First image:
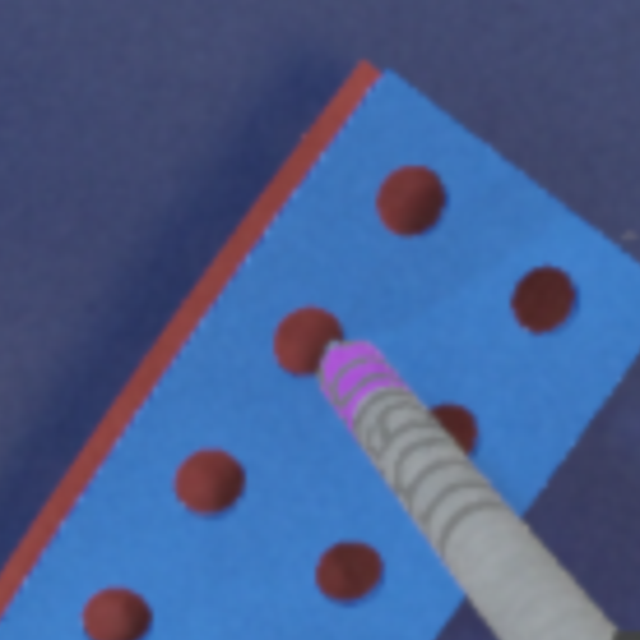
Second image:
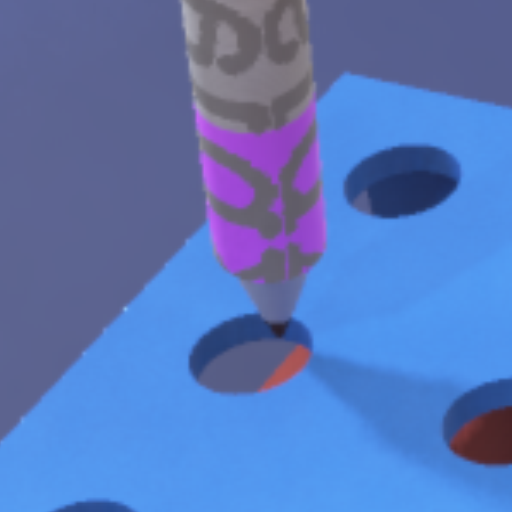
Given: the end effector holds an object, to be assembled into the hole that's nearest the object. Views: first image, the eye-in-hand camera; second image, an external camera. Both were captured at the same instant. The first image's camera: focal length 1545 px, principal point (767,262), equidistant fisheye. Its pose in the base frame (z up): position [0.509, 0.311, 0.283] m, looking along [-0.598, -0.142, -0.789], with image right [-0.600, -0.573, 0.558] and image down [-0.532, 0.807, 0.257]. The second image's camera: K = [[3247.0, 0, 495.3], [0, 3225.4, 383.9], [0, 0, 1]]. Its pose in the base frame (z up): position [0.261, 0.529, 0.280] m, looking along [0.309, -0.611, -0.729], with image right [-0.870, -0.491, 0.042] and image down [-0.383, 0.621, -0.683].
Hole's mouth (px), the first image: (310,343)
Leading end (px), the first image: (330,344)
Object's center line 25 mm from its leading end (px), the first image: (369,395)
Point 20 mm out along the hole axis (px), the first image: (326,365)
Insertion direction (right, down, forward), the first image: [-0.41, -0.13, 0.90]
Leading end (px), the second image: (279,333)
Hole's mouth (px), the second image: (250,353)
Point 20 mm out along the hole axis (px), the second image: (211,205)
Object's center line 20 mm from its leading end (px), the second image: (265,201)
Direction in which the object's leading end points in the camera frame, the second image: [0.02, 0.65, 0.76]
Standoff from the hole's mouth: 0.0018 m
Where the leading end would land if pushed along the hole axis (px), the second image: (283,346)
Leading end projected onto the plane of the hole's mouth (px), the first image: (329,342)
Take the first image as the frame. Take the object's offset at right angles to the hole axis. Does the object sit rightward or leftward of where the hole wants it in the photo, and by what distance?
Rightward, 3.5 mm
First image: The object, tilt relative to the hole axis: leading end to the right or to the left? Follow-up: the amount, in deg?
5.9 deg left
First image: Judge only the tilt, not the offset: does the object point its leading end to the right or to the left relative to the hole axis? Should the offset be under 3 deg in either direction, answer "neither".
Left
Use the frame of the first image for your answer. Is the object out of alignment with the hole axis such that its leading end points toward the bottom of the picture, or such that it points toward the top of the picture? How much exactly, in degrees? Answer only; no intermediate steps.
9.6 deg up
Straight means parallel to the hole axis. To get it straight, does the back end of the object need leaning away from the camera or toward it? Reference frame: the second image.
Away from the camera
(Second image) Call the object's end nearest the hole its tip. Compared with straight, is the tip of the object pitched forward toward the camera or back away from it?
The tip is pitched back away from the camera.
